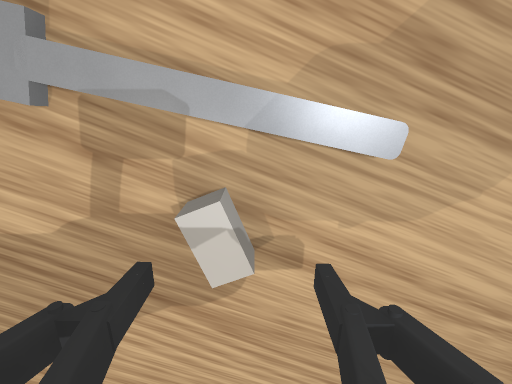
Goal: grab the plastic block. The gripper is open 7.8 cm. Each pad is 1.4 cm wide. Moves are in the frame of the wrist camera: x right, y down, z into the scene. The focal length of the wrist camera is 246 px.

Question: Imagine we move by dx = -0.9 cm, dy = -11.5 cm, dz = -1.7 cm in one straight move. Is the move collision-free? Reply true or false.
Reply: true

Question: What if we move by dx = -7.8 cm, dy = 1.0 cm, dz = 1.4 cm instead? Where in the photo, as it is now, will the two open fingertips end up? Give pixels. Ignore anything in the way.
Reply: (19, 283) and (164, 284)

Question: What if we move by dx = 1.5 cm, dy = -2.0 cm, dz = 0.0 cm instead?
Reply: (185, 233) and (346, 234)
